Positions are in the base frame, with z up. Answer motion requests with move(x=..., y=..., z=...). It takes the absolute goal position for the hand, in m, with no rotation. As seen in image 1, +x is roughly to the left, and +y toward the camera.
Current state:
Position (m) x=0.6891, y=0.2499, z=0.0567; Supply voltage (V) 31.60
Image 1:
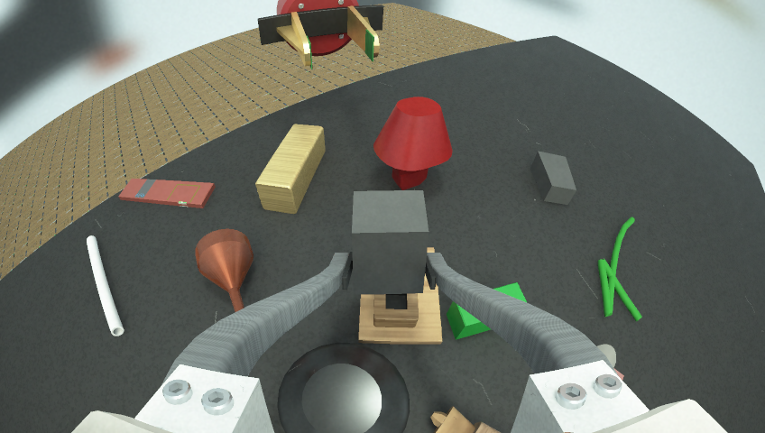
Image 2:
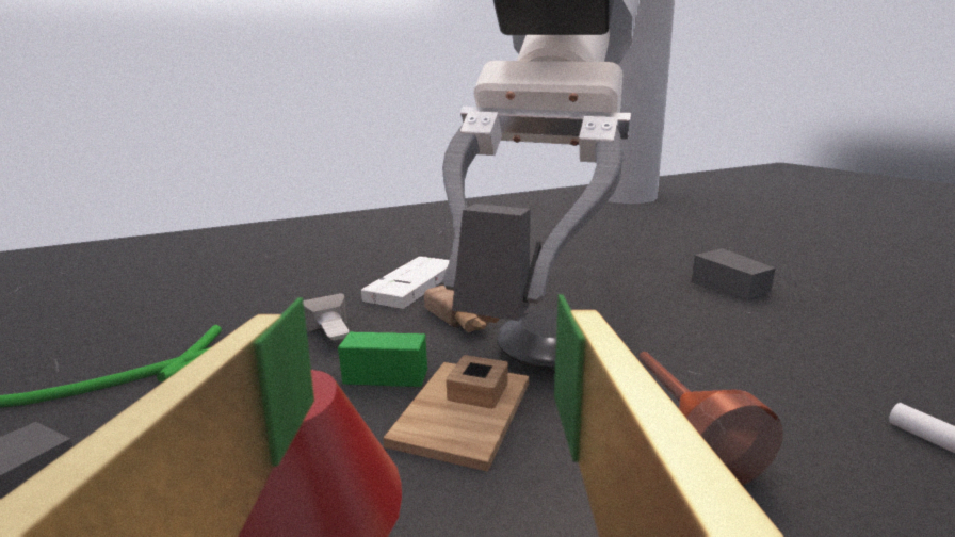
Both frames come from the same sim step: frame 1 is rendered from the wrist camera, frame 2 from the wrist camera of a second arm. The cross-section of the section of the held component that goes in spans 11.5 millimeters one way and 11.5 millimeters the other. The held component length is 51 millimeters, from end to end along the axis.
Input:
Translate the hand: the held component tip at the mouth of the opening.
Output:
move(x=0.6831, y=0.2469, z=0.0302)
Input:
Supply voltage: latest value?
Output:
31.60 V
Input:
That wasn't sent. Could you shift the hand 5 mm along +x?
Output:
move(x=0.6941, y=0.2499, z=0.0567)
